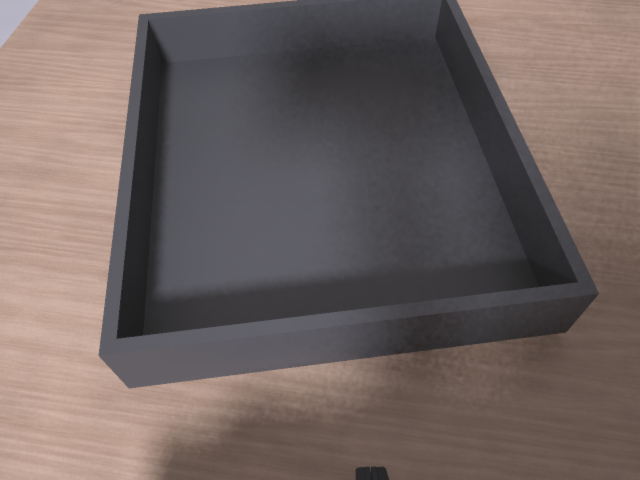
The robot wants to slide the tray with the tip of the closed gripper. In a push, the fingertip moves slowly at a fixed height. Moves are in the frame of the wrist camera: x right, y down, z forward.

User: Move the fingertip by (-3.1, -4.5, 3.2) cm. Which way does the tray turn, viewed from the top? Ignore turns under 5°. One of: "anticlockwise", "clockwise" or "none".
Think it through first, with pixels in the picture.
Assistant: The push goes from (370, 472) to (256, 275).
In the picture, it goes mostly up.
The center of mass is at (320, 159). Projected to the push's height, it's at (320, 153).
The push's line passes left of the center of mass.
Pushing up, left of the center of mass, turns it clockwise.
Answer: clockwise
